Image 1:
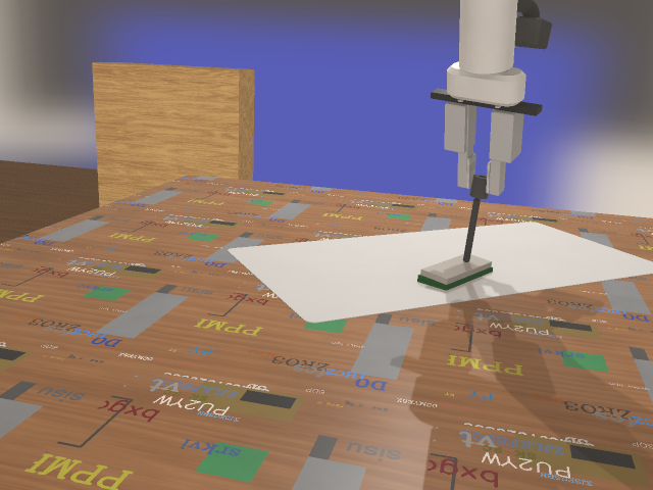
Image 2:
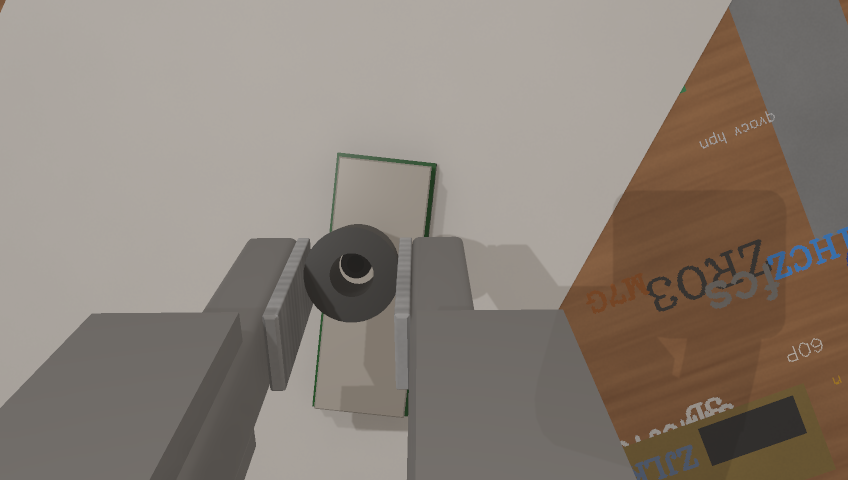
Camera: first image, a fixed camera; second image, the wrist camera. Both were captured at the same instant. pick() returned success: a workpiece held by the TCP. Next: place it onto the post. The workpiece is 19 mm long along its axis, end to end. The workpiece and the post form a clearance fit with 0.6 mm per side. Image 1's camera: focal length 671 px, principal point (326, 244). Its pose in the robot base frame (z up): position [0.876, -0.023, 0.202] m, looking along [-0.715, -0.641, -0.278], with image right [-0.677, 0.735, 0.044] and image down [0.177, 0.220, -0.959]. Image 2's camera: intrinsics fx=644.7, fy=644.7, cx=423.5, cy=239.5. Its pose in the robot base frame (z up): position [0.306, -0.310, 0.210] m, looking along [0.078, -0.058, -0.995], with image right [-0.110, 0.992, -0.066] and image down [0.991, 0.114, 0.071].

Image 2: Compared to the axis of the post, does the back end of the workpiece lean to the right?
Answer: yes
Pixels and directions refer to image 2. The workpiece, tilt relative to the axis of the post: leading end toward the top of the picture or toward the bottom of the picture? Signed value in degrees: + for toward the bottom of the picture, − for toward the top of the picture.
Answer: 1
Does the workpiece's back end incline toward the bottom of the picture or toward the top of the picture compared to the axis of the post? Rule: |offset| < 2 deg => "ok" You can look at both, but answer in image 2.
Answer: ok
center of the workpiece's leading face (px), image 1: (478, 196)
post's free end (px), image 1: (477, 198)
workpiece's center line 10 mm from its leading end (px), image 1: (480, 186)
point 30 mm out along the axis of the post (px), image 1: (482, 167)
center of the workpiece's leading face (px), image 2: (358, 265)
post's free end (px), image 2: (355, 264)
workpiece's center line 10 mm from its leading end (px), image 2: (355, 269)
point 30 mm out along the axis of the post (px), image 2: (337, 284)
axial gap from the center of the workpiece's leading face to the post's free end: 2.0 mm
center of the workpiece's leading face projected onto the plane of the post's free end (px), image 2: (359, 263)
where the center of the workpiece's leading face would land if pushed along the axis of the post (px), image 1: (478, 198)
